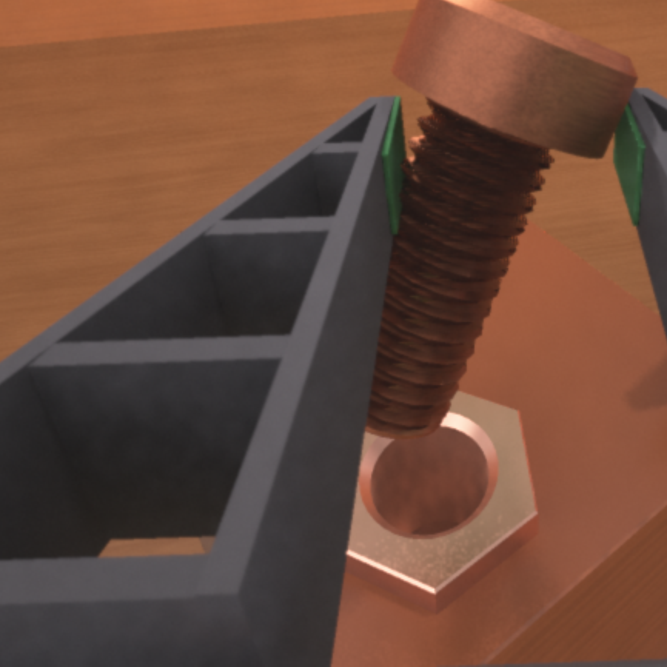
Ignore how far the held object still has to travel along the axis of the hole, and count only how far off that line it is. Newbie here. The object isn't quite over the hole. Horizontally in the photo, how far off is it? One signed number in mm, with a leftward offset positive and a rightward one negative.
+6.0 mm
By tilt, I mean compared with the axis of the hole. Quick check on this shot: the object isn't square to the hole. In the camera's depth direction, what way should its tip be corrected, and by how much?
Away from the camera, 14°
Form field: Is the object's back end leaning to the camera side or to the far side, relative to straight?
The back end leans 14° to the far side.
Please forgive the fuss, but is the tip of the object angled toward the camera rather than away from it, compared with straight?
Yes
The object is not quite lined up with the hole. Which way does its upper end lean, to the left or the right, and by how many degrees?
To the right, 27°
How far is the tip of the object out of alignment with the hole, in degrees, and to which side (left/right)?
27 degrees, left
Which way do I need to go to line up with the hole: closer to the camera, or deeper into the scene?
Deeper into the scene.
